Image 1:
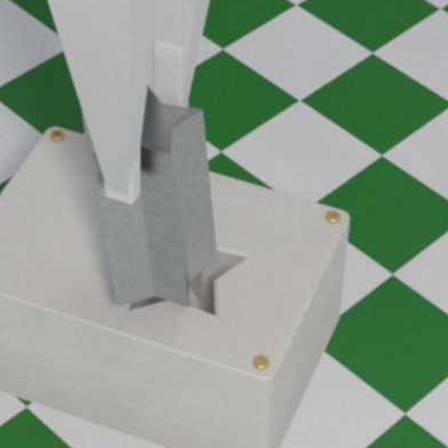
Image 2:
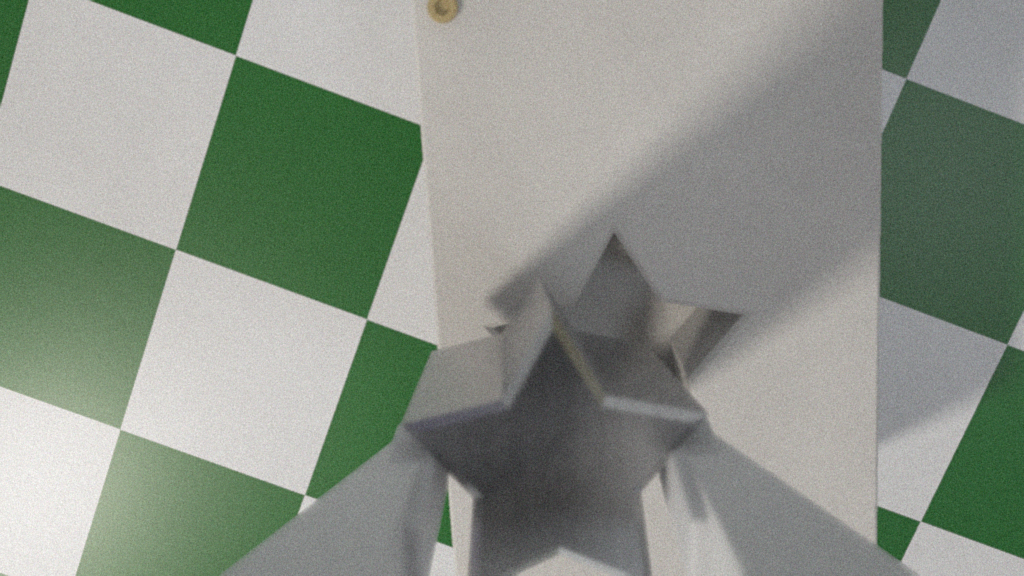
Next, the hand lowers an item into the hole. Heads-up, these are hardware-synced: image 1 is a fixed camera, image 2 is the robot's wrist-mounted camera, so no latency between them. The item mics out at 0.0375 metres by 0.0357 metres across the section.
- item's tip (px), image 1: [159, 275]
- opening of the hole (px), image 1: [177, 267]
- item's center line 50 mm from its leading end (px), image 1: [143, 155]
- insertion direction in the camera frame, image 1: [-0.04, 0.77, 0.64]
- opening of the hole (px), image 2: [619, 361]
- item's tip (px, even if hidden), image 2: [539, 380]
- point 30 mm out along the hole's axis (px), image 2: [632, 412]
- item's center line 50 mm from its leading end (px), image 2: [551, 444]
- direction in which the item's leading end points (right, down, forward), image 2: [0.00, -0.10, 1.00]
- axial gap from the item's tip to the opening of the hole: 10.4 mm
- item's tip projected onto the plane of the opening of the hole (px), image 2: [539, 364]
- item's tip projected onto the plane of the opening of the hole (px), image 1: [159, 297]

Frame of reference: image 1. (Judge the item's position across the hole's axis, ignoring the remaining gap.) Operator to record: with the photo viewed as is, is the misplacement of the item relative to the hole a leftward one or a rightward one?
Leftward

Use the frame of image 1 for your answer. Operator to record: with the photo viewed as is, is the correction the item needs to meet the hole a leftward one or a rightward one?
Rightward

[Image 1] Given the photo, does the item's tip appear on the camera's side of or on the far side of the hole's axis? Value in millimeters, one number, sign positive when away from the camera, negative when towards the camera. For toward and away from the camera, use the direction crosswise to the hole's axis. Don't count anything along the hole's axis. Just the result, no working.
-13.5

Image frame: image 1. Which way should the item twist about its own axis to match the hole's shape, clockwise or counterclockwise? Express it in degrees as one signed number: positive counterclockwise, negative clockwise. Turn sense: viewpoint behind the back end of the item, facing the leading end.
1

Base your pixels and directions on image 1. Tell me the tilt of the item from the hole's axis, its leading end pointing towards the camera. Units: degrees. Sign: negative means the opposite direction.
5

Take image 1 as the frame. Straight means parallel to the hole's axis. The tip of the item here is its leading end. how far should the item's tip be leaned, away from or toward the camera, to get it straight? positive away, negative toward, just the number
+5°

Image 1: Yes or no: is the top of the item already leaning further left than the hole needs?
yes

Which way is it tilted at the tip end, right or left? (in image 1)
right

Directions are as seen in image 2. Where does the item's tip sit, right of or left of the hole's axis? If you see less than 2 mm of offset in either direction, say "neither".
left
